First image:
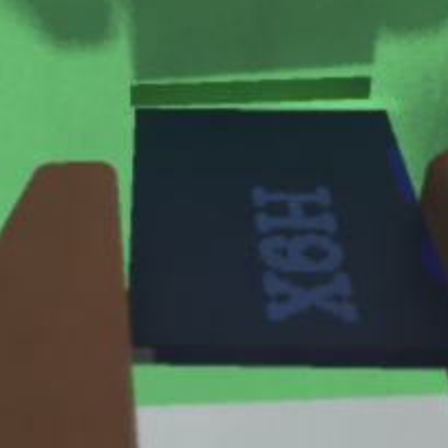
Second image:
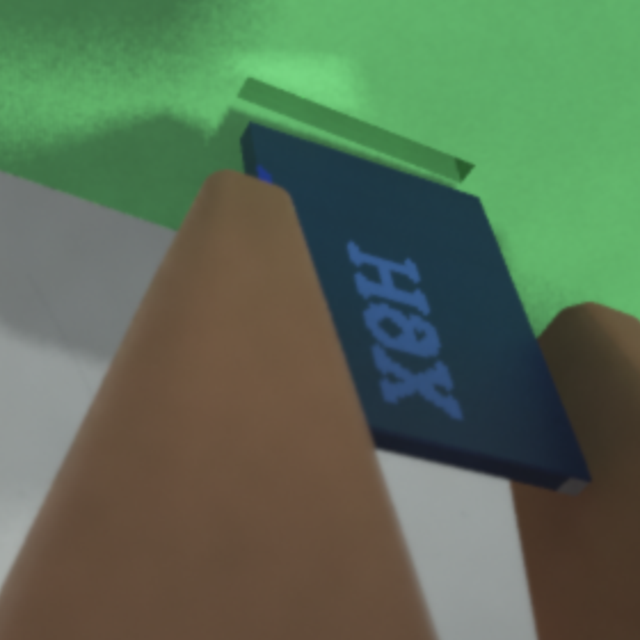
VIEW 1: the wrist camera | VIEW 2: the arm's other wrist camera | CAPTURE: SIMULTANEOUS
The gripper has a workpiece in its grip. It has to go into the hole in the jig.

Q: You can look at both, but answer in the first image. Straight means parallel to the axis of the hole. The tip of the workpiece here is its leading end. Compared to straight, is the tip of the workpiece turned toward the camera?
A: Yes
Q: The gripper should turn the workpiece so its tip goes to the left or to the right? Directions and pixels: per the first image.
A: So the tip goes to the left.
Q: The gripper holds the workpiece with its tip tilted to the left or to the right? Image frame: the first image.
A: The tip is tilted to the right.
